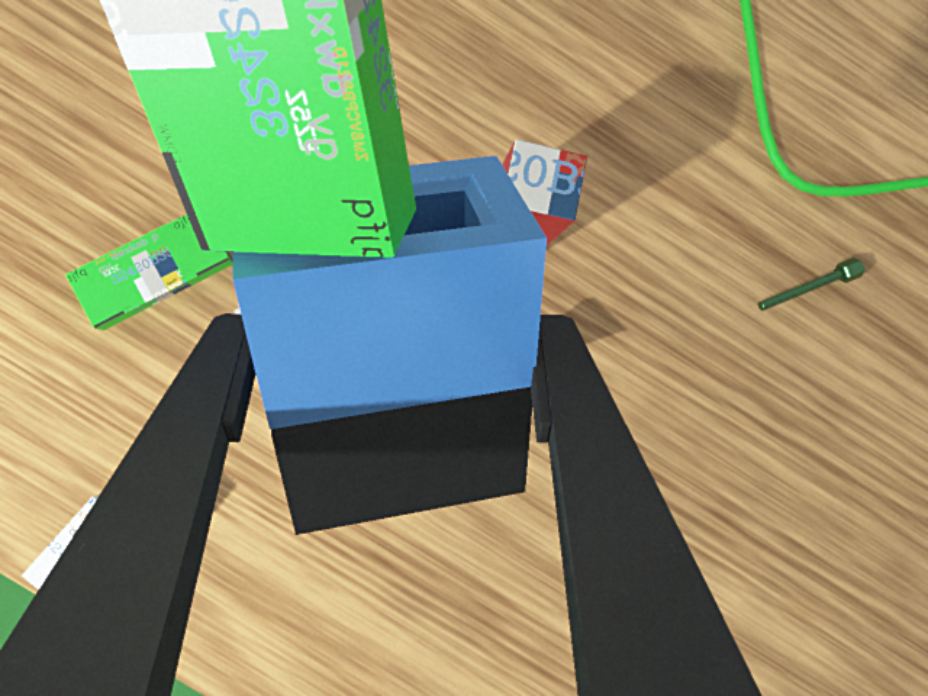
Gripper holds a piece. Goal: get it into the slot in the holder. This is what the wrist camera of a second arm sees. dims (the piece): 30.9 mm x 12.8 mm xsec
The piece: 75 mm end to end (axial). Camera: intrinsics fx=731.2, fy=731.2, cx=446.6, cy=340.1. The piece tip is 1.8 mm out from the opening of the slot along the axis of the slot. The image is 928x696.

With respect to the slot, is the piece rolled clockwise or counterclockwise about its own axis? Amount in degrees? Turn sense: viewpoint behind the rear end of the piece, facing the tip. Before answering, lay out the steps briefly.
Across its tip, its midline runs from (223, 229) to (403, 234)
Matched to the slot, that would run from (212, 252) to (405, 211)
So it's rolled about 25° clockwise
Final answer: Clockwise, 25 degrees

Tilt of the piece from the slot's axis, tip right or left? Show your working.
Tip at (310, 231)
30 mm back along its center line: (254, 32)
If it were straight, that would be at (278, 28)
The difference has a component of 24.9 px left
At about 7.98 px/mm, that's 24.9 / 7.98 = 3.1 mm
Its rear end leans asin(3.1 / 30) = 6° that way, so its tip points right
Final answer: Right

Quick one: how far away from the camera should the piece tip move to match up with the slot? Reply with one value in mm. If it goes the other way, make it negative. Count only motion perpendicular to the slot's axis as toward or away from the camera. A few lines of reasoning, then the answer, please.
Tip at (310, 231), slot at (380, 209)
Gap along the axis ≈ 1.8 mm
Pushed straight in, it lands at (311, 241)
Its miss has a component of 25.3 px closer to the camera
Scale that way ≈ 3.19 px/mm
Offset = 25.3 / 3.19 = 7.9 mm
Final answer: 7.9

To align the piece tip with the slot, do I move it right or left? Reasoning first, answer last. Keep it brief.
Tip at (310, 231), slot at (380, 209)
Gap along the axis ≈ 1.8 mm
Pushed straight in, it lands at (311, 241)
Its miss has a component of 72.1 px left
Scale that way ≈ 6.27 px/mm
Offset = 72.1 / 6.27 = 11.5 mm
Final answer: Right

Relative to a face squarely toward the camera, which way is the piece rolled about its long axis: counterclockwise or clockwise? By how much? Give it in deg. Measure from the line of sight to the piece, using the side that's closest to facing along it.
Clockwise, 29 degrees
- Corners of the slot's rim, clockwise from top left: (282, 201), (464, 180), (484, 218), (285, 243)
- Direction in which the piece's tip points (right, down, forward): [0.12, 0.75, 0.65]
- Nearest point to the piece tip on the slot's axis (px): (379, 199)
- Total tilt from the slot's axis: 6 degrees
